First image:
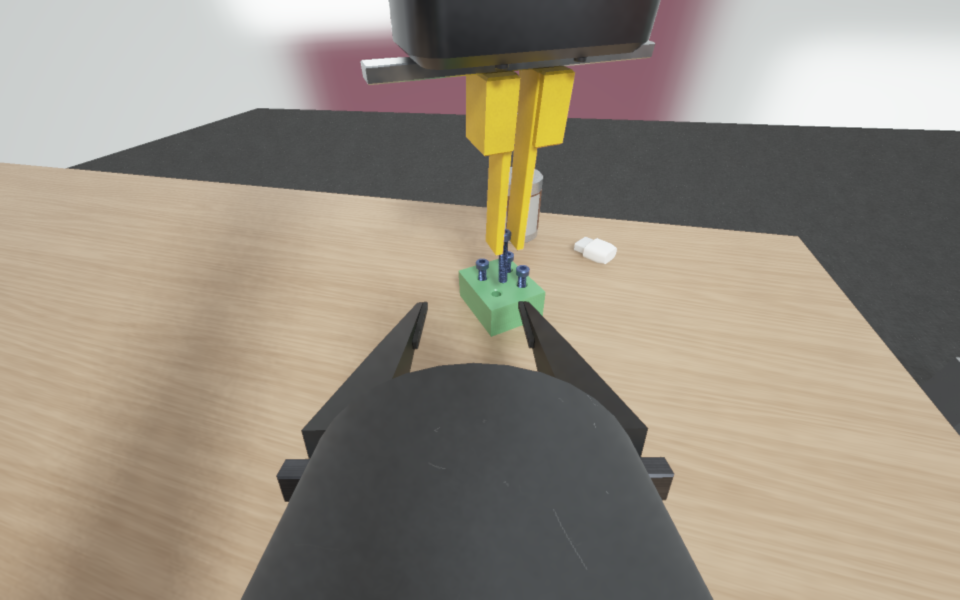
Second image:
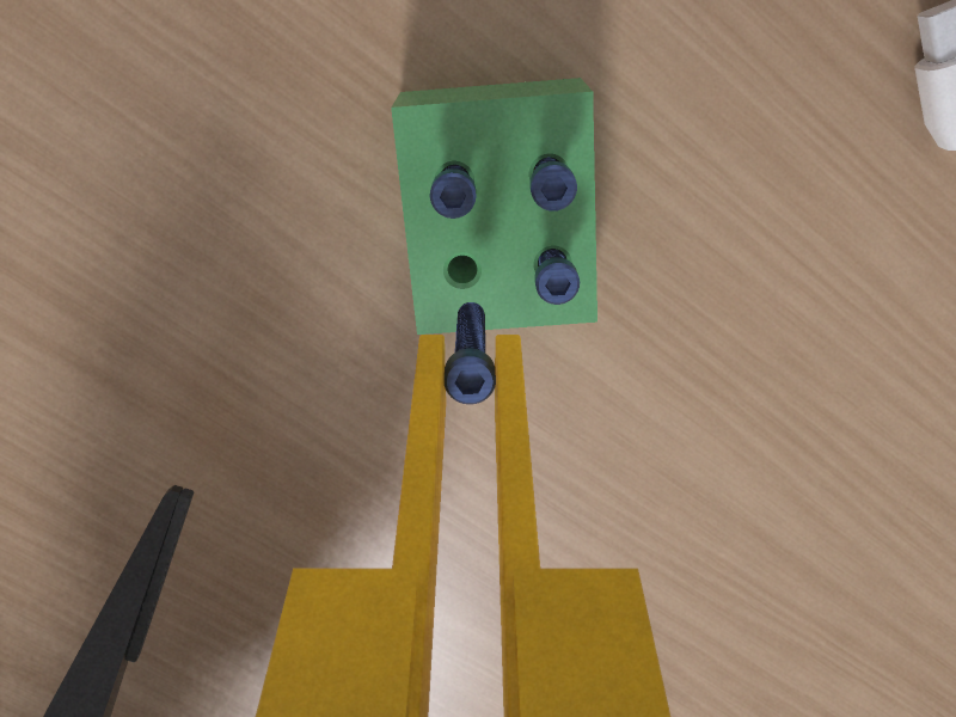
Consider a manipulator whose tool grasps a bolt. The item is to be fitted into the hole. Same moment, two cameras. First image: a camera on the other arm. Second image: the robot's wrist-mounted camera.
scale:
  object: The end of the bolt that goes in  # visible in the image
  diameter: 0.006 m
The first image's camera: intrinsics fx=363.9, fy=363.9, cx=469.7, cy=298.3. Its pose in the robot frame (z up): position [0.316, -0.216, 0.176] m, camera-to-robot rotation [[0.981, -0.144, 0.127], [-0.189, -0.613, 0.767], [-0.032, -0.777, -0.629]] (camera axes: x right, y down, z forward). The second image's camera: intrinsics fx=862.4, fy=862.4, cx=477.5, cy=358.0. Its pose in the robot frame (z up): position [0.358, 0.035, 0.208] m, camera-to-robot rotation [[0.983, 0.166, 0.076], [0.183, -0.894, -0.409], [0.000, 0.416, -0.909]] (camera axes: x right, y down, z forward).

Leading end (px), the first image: [502, 280]
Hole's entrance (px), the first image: [496, 292]
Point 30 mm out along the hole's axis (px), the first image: [496, 255]
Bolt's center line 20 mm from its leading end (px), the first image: [503, 254]
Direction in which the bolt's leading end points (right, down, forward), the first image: [0.04, 0.80, 0.60]
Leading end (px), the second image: [471, 314]
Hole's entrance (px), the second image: [462, 270]
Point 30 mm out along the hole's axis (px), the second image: [459, 321]
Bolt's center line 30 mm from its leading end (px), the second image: [470, 370]
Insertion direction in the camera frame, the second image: [0.00, -0.42, 0.91]
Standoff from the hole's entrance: 1.30 cm
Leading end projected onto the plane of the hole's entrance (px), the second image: [471, 293]
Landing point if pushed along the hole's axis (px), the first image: [502, 296]

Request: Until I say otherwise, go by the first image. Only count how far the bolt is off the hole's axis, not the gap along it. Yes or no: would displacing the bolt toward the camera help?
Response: No

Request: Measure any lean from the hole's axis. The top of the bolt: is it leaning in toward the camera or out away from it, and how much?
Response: Out away from the camera, 2 degrees

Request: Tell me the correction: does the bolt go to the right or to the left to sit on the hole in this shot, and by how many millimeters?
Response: To the left, 4.2 millimeters

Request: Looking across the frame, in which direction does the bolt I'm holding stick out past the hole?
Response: To the right.

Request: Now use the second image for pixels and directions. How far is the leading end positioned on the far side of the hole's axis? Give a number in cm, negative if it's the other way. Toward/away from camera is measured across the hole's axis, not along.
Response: 0.53

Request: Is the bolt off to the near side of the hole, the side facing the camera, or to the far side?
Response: far
